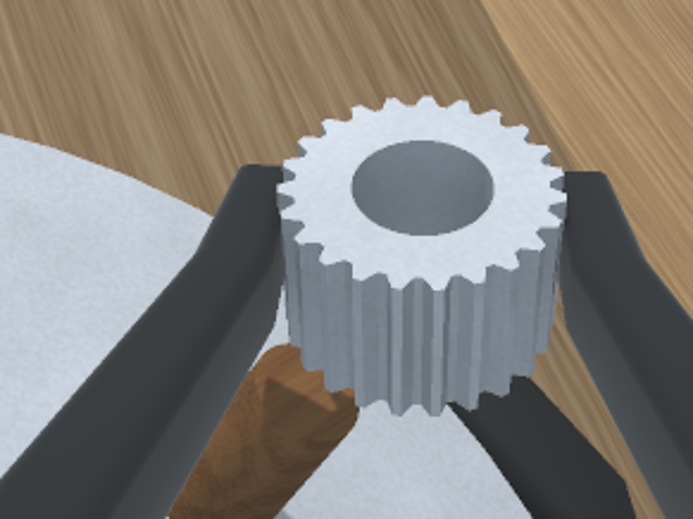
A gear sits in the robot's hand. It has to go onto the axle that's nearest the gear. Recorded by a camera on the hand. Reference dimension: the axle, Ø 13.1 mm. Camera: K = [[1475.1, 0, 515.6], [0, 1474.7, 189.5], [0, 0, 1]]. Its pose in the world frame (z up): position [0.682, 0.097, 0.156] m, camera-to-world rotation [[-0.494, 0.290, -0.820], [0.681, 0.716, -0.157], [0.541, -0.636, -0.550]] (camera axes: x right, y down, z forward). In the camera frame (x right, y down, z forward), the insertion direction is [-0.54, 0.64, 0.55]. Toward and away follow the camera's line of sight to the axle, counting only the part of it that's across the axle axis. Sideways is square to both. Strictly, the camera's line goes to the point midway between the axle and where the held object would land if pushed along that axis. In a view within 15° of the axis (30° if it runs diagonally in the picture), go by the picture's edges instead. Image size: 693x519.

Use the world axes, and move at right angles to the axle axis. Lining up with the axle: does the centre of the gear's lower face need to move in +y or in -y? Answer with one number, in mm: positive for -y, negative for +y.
3.5

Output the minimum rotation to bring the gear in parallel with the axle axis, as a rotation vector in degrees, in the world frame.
[-23, -18, 0]

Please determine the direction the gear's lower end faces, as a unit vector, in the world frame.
[-0.31, 0.39, -0.87]

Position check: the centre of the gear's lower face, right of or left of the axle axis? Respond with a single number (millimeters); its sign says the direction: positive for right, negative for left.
3.9

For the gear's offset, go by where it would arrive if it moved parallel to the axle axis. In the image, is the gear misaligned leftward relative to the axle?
No

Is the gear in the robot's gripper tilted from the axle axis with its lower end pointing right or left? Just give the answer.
Right

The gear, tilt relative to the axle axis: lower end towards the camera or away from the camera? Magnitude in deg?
14° away

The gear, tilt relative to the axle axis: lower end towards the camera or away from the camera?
Away

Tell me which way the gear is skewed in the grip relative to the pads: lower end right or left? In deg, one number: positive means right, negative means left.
0

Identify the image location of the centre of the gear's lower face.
[420, 312]

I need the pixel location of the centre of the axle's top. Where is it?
[308, 391]

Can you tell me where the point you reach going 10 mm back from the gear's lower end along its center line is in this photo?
[422, 245]

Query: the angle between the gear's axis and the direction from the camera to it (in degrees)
43

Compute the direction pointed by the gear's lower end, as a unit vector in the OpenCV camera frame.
[-0.06, 0.74, 0.67]

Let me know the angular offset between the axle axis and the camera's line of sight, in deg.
46

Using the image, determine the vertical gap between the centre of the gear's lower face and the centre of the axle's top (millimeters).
17.7

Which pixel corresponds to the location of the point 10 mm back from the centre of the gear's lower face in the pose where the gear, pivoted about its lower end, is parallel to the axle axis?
[469, 255]

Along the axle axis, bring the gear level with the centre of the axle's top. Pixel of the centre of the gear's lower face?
[341, 405]
